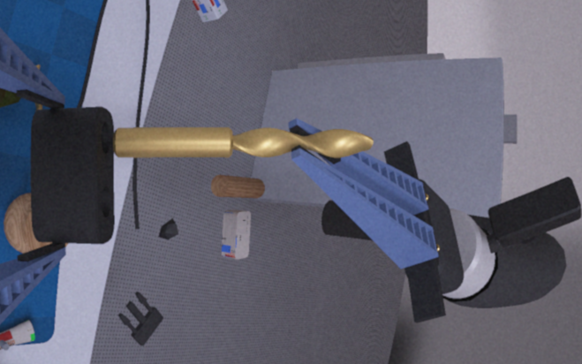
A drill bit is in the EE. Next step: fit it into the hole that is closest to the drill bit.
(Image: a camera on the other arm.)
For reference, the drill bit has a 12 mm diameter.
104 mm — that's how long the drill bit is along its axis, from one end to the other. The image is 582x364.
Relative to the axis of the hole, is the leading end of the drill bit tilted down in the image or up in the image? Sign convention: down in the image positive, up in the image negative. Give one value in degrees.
-1

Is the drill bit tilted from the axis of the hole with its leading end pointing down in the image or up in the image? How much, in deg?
1° up

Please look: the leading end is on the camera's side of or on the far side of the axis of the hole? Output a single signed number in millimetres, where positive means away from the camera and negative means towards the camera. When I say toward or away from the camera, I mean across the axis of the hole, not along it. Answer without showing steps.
6

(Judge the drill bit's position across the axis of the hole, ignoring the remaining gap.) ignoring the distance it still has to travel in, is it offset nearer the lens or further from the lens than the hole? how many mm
further from the lens, 6 mm

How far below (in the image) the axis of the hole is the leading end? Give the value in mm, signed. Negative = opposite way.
2

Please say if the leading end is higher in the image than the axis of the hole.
No

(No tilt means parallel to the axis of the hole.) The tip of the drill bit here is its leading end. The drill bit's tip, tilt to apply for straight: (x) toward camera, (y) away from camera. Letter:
y

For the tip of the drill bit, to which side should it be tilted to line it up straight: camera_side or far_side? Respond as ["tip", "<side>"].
["tip", "far_side"]
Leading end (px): [115, 142]
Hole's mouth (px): [105, 138]
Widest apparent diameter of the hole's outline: 31 px
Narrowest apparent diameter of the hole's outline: 9 px
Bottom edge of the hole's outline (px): [106, 153]
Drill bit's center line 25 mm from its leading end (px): [177, 142]
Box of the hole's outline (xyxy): [101, 122, 110, 153]
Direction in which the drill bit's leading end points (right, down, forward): [-1.00, 0.00, -0.07]
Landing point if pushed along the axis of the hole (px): [110, 142]
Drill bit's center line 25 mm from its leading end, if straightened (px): [176, 141]
